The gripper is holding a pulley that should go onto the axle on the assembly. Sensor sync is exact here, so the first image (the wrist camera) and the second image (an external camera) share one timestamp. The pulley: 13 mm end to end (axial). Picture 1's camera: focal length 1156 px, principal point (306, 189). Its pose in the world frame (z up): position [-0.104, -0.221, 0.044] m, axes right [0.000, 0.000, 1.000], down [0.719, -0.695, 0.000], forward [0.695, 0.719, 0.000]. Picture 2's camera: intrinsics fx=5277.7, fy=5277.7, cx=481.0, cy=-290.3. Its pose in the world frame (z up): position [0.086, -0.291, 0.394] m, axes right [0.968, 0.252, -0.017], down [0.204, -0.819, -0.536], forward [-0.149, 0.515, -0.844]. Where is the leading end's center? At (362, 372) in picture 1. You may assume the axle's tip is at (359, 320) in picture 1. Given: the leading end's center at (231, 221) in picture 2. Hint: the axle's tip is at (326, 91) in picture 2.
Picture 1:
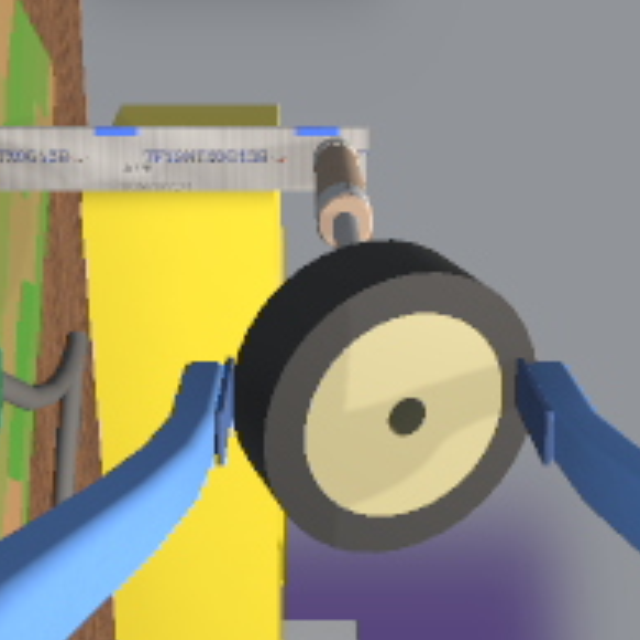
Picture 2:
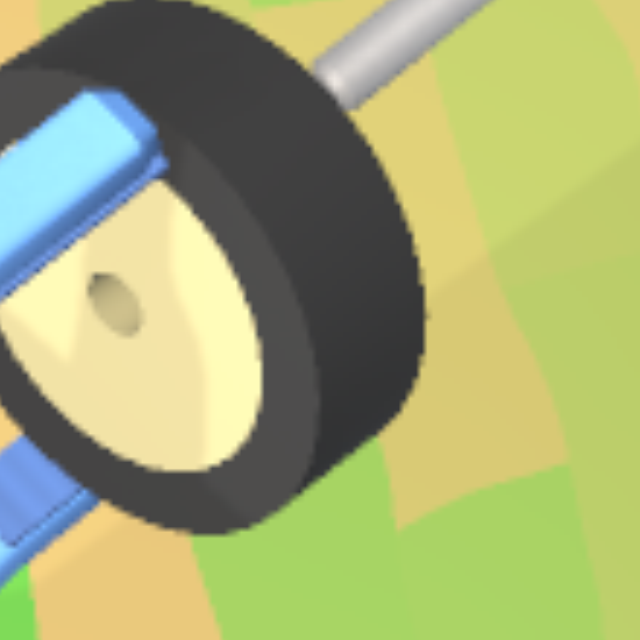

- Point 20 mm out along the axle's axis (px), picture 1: (366, 368)
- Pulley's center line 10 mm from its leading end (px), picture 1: (396, 406)
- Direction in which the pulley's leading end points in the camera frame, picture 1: [-0.38, -0.28, 0.88]
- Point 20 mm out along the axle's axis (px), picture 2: (118, 257)
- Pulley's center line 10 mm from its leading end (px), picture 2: (141, 285)
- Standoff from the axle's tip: 12.1 mm
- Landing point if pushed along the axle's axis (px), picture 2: (356, 121)
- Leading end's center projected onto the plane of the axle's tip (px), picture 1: (358, 342)
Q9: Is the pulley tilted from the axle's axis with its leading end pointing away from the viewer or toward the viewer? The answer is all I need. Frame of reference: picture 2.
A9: Away
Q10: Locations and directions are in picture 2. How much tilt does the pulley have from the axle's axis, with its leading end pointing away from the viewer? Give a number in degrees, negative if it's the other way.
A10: 23
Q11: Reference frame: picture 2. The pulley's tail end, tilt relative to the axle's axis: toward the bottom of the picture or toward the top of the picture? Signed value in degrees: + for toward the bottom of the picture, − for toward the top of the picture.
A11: -3
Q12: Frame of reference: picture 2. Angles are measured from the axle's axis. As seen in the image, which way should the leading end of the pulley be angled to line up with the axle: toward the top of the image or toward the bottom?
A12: top
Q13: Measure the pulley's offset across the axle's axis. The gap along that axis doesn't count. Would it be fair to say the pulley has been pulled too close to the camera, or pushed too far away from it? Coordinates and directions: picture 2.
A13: pulled
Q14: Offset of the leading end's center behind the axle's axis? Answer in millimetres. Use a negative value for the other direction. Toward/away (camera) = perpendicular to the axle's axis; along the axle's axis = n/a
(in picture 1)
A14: 3.3
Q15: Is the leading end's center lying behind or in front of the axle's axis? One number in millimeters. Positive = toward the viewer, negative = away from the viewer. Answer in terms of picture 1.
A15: -3.3
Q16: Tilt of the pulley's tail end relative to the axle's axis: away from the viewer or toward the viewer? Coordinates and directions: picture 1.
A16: Away
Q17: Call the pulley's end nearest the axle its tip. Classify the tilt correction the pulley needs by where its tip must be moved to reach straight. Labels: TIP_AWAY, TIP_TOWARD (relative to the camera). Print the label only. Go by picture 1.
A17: TIP_AWAY
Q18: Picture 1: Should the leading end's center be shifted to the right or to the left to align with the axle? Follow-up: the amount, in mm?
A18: Right, 0.6 mm
